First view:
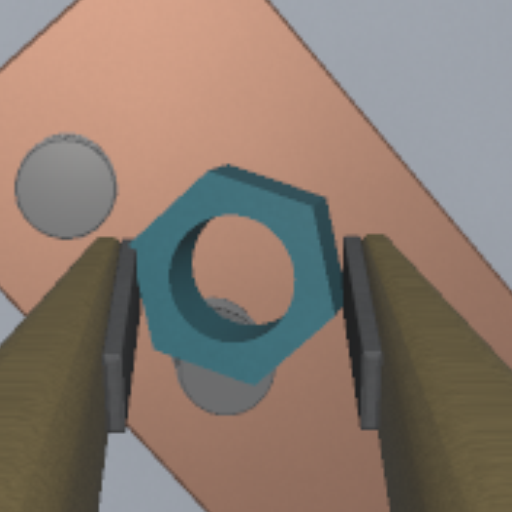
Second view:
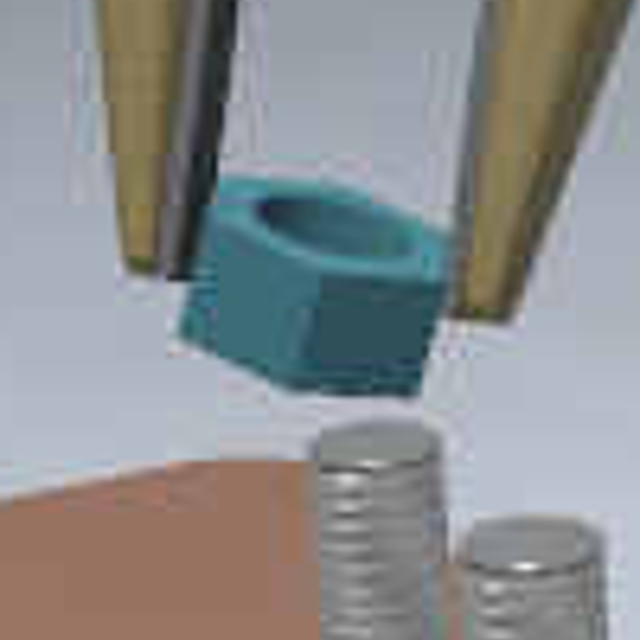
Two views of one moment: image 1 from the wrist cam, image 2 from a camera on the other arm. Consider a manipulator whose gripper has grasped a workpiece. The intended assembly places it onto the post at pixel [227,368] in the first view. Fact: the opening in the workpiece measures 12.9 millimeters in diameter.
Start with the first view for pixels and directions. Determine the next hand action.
Tilt the workpiece's rear end 18 degrees to the right, pivoting on its leading end. Move the workpiece 1.3 mm to the left and 13.7 mm toward the bottom of the picture. Then slide it straight on.
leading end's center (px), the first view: [250, 265]
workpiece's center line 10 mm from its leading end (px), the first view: [231, 279]
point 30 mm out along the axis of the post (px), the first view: [258, 428]
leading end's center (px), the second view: [303, 345]
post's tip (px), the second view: [374, 440]
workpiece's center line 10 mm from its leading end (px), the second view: [333, 229]
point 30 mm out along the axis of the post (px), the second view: [354, 91]
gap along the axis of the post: 12.6 mm
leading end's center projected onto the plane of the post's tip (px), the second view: [312, 494]
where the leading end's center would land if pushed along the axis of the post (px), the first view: [238, 252]

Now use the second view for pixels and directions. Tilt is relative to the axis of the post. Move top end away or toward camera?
away
